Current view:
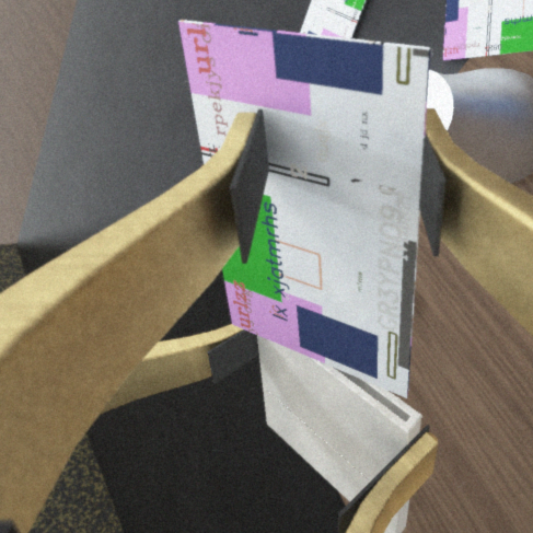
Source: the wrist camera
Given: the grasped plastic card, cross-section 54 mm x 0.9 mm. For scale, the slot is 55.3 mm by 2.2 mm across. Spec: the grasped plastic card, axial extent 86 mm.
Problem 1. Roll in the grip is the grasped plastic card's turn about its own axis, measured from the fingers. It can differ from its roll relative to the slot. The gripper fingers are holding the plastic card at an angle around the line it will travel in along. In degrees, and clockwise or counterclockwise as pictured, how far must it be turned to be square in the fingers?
29 degrees, counterclockwise

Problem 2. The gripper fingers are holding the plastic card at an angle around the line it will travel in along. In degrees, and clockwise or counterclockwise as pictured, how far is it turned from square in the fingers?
29 degrees, clockwise

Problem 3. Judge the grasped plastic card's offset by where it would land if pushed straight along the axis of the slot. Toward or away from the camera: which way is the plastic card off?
Toward the camera

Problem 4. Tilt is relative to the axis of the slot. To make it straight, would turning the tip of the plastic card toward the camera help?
No

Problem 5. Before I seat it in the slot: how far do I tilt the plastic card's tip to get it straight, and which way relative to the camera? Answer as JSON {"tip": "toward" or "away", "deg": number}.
{"tip": "away", "deg": 2}

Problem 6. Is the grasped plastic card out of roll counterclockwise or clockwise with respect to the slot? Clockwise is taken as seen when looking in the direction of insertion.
counterclockwise

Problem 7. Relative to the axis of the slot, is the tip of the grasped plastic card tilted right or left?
right

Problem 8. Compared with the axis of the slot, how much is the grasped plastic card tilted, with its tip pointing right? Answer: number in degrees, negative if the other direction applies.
2

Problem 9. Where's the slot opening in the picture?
[329, 359]

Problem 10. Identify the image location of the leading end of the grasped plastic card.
[313, 357]

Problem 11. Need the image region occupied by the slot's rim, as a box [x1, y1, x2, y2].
[264, 310, 410, 420]

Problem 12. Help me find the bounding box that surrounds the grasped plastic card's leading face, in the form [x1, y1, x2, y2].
[236, 324, 402, 396]

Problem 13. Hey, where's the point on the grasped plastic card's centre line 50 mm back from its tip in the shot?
[301, 198]

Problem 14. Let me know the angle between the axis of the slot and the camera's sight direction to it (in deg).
39 degrees

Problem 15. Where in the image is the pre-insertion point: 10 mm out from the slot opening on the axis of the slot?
[329, 334]

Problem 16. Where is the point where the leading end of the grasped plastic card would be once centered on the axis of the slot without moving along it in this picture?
[329, 338]

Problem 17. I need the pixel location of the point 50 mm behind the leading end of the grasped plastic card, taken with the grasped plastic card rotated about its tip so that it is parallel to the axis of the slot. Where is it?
[308, 202]

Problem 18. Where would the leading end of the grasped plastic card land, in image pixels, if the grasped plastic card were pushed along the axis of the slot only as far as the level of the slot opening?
[313, 378]

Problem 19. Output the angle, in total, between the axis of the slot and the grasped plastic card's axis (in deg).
2 degrees
